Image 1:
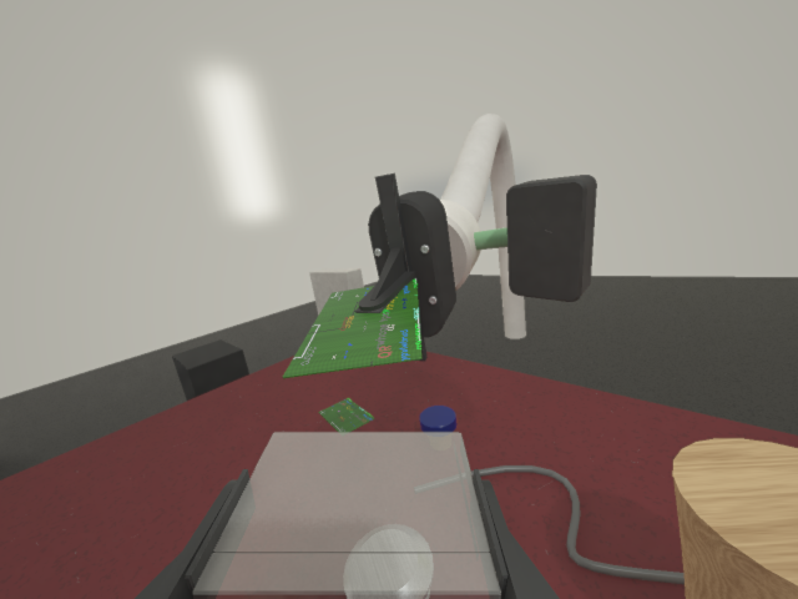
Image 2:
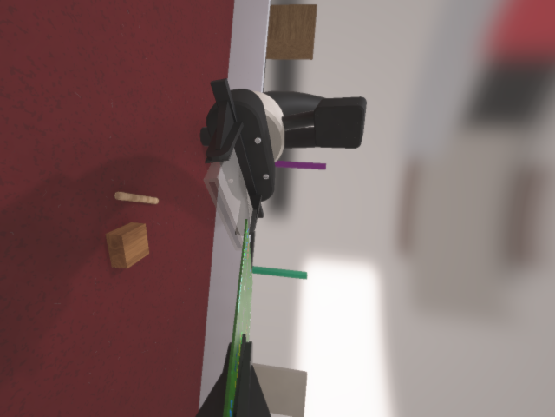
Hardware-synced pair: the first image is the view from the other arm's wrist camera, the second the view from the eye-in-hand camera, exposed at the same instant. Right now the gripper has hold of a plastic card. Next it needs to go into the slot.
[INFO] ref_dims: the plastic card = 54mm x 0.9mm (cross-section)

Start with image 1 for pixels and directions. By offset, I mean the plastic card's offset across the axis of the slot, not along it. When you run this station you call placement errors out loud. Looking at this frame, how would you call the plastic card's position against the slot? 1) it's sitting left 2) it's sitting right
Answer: 1
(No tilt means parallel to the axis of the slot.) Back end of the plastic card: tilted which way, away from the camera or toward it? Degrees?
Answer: Toward the camera, 4°
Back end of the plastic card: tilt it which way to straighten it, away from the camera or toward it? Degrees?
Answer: Away from the camera, 4°
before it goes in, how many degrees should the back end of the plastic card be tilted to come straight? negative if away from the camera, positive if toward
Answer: -4°
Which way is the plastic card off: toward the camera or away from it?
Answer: Toward the camera, 12.7 mm.
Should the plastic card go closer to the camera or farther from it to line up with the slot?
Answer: Farther
